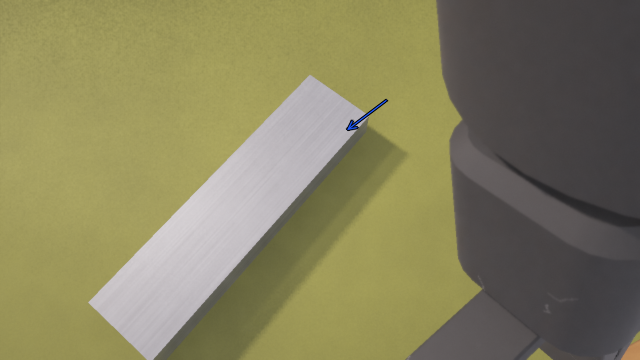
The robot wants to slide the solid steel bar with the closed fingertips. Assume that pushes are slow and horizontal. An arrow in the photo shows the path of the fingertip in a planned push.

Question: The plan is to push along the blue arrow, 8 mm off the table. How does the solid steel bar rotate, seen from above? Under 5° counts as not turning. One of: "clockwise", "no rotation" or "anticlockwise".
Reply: no rotation
